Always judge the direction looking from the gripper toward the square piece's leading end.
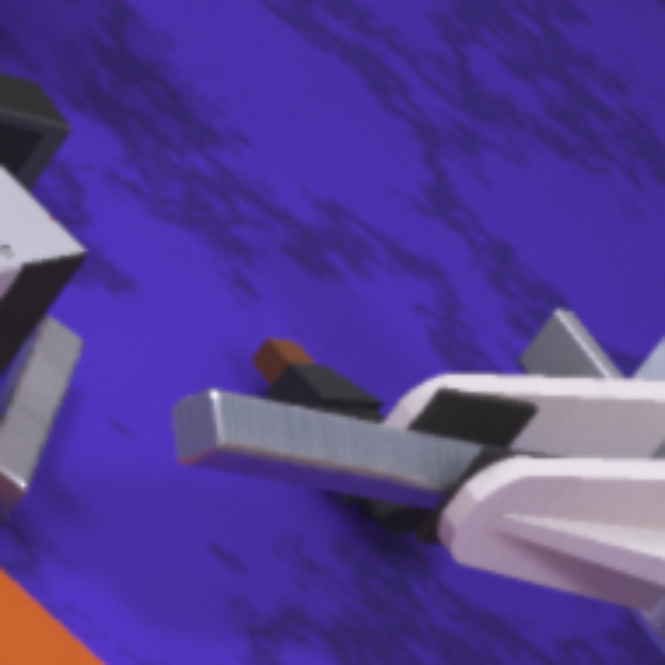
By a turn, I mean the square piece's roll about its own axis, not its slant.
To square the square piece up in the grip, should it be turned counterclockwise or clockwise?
Clockwise

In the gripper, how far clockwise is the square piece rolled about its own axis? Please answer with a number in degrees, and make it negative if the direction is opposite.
-31.1
